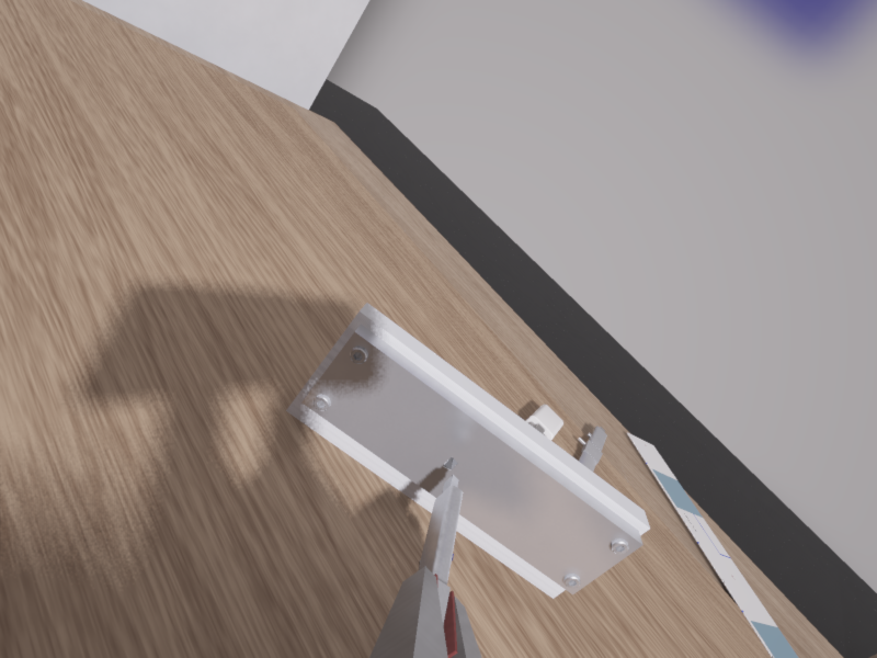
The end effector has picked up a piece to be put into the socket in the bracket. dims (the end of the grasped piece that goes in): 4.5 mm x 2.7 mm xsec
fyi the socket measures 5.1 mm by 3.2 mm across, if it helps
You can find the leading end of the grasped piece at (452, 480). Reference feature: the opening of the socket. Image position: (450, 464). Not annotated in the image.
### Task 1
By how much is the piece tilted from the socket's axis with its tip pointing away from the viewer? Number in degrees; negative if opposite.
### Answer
-2.5
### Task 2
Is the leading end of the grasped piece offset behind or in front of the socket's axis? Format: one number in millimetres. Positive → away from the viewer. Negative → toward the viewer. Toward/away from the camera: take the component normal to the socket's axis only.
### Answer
-2.5
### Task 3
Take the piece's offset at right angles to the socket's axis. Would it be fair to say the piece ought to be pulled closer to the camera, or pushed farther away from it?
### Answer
pushed
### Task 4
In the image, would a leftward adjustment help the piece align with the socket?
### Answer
Yes
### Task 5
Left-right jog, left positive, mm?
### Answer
1.4 mm
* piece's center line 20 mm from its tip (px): (442, 529)
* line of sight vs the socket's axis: 38.2°
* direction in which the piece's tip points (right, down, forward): [0.17, -0.41, 0.90]
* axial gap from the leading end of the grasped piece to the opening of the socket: 11.0 mm
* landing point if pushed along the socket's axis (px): (456, 459)
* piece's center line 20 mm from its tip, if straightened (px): (443, 527)
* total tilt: 2.6°
